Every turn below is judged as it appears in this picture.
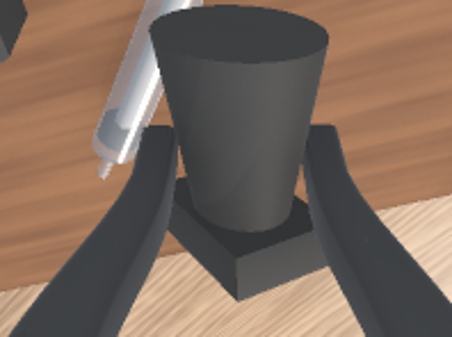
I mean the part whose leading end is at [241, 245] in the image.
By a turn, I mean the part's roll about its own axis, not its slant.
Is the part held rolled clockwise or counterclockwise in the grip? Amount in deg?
counterclockwise, 31 degrees
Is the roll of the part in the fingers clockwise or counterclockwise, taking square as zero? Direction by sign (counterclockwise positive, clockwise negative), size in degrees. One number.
31
